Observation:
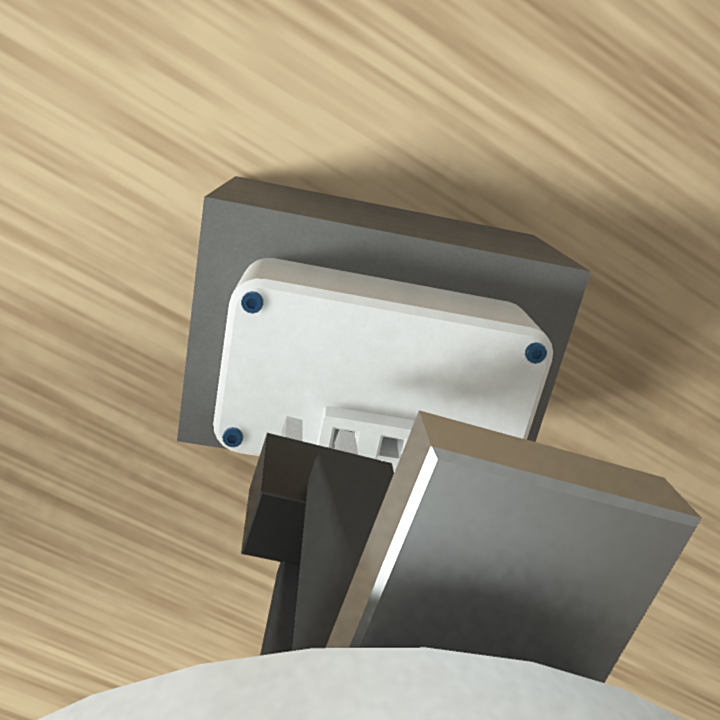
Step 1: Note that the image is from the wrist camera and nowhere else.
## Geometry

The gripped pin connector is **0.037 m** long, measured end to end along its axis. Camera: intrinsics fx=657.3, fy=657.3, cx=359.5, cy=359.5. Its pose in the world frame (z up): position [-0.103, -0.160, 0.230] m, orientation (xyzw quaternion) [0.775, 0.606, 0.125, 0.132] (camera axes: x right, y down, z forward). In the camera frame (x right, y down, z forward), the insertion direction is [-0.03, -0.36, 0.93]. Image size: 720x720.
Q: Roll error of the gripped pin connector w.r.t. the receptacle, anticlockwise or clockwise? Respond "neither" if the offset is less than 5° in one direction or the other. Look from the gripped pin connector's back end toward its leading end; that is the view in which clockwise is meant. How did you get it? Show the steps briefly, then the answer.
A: Across its leading end, its midline runs from [284, 422] to [352, 439]
Matched to the receptacle, that would run from [283, 426] to [353, 436]
So it's rolled about 7° clockwise
So: clockwise
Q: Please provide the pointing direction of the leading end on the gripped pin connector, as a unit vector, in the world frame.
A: [-0.05, -0.04, -1.00]
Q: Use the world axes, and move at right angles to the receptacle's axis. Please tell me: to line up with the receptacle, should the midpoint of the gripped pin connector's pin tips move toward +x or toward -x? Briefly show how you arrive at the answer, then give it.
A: Move to the right ≈ 11.3 mm, along [0.22, 0.97, 0.00]
Move away from the viewer ≈ 11.6 mm, along [0.97, -0.22, 0.00]
x: 11.3 × 0.22 + 11.6 × 0.97 = 13.7 mm
So: +x
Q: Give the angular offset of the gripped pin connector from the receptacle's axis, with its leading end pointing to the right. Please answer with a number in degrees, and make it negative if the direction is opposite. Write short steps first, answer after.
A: Leading end at [318, 431]
10 mm back along its center line: [319, 455]
If it were straight, that would be at [317, 453]
The difference has a component of 2.3 px to the right
At about 4.89 px/mm, that's 2.3 / 4.89 = 0.5 mm
Its back end leans asin(0.5 / 10) = 3° that way, so its leading end points to the left
So: -3
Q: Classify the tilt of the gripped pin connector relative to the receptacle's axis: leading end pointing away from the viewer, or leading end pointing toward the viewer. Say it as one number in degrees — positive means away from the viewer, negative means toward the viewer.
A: -2
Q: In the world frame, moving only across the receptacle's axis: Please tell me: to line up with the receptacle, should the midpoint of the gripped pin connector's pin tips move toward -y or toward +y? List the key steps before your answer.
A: Move to the right ≈ 11.3 mm, along [0.22, 0.97, 0.00]
Move away from the viewer ≈ 11.6 mm, along [0.97, -0.22, 0.00]
y: 11.3 × 0.97 + 11.6 × -0.22 = 8.4 mm
So: +y
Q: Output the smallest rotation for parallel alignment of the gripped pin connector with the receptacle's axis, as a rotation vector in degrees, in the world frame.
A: [2, -3, 0]
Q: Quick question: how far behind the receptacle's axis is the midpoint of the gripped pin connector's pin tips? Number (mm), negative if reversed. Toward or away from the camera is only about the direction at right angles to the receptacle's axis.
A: -11.6
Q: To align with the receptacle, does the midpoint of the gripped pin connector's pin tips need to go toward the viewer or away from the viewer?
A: away
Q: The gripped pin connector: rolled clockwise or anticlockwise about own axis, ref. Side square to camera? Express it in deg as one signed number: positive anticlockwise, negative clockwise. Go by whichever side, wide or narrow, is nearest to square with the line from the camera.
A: -19
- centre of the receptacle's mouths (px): [367, 445]
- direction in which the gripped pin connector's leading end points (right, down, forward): [-0.08, -0.39, 0.92]
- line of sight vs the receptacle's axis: 28°
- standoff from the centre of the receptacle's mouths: 14.6 mm
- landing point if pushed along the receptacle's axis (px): [320, 403]
